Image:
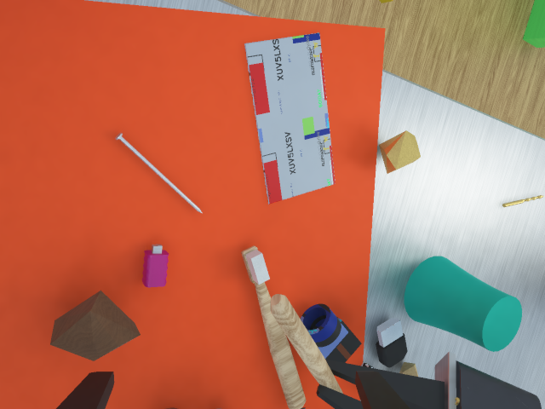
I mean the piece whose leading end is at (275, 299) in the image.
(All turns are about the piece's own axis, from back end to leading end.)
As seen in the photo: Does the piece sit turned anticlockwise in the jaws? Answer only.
Yes

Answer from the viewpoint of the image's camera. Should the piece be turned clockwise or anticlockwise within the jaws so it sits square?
Clockwise

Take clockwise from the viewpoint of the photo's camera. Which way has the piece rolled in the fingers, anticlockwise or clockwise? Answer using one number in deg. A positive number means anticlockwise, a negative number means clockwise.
+19

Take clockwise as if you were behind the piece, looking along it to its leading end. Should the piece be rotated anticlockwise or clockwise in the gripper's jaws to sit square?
Anticlockwise
